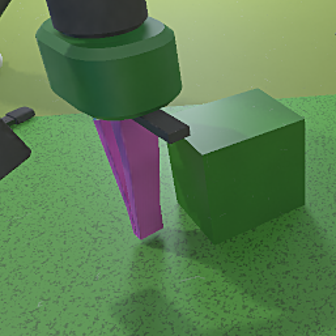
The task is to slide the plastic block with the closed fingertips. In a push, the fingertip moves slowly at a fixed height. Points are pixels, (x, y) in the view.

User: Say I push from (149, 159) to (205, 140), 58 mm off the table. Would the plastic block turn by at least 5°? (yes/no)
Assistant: no
